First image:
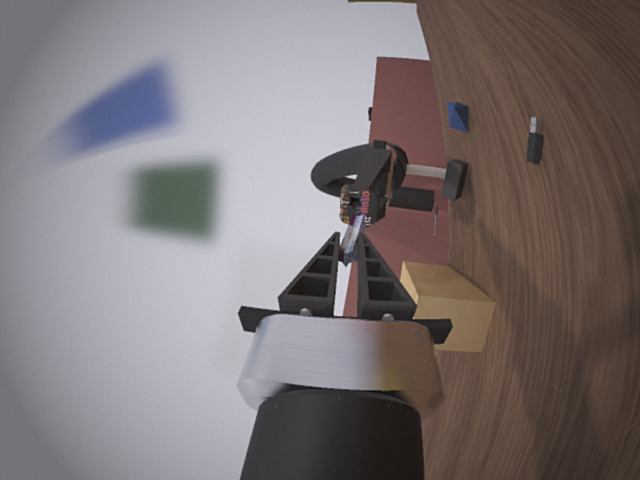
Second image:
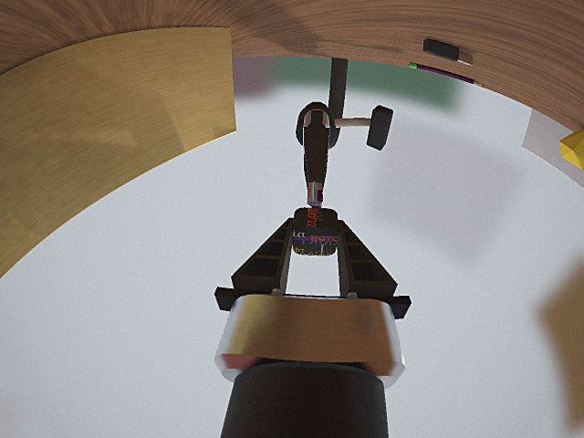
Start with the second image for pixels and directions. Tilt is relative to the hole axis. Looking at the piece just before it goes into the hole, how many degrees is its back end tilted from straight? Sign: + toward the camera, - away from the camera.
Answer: -9.4°

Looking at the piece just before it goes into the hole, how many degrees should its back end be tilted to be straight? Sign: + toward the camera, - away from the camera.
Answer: +9.4°

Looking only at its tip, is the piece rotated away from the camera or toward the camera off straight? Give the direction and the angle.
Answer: Toward the camera, 9.4°

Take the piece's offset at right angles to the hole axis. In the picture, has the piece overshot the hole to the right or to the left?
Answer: It has overshot to the left.

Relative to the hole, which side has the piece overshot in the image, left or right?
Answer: Left

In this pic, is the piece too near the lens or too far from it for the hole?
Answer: Too near

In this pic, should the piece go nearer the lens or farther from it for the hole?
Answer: Farther

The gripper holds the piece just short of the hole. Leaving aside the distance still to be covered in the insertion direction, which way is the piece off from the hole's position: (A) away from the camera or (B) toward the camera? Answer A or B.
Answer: B
